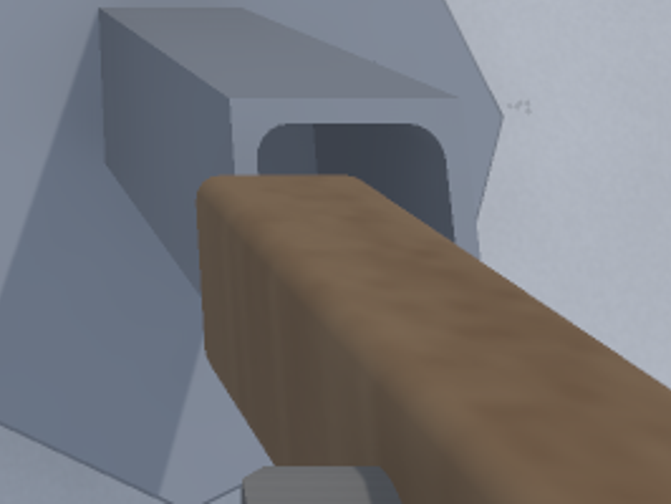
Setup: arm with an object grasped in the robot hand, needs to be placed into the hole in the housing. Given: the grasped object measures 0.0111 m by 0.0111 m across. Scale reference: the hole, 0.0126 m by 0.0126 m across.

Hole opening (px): (357, 227)
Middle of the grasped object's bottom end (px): (288, 272)
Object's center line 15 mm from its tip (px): (400, 388)
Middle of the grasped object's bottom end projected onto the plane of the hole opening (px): (264, 247)
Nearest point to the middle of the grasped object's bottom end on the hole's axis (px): (388, 251)
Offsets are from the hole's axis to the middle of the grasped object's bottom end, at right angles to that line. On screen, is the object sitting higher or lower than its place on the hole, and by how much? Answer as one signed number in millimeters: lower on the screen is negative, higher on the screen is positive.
-1.2 mm
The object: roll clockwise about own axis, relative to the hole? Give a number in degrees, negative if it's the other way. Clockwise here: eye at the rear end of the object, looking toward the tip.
0
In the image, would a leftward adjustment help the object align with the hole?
No
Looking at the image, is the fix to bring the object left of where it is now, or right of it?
The fix is to bring it right.
